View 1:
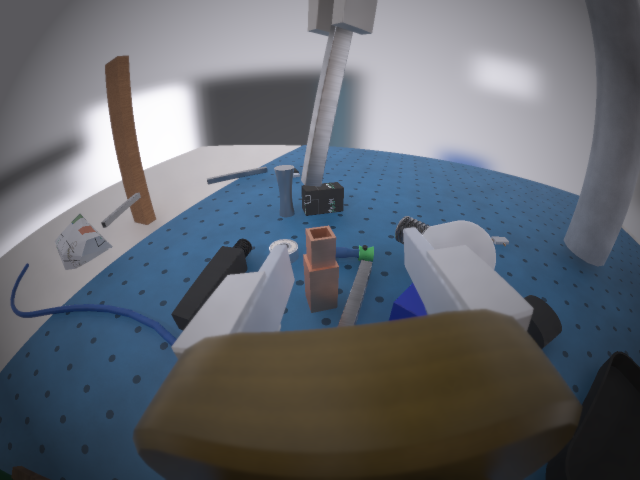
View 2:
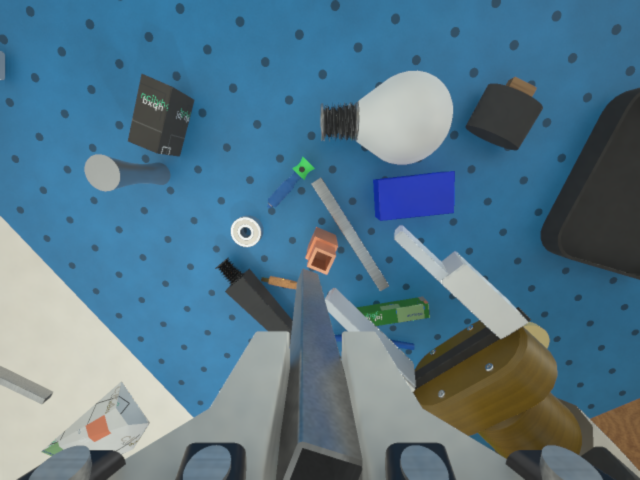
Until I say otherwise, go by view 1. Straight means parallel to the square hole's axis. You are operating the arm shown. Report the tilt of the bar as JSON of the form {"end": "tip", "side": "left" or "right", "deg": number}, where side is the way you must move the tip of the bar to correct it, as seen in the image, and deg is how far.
{"end": "tip", "side": "right", "deg": 11}
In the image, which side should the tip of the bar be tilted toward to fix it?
Right
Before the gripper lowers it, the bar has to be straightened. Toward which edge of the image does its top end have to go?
Left
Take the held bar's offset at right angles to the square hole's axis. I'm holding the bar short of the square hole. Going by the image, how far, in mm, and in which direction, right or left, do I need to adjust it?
5.3 mm, right
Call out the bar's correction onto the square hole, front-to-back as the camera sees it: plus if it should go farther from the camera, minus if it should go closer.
-5.9 mm
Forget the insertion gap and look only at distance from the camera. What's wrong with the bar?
Too far from the camera.
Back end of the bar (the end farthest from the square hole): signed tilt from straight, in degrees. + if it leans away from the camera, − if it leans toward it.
2°
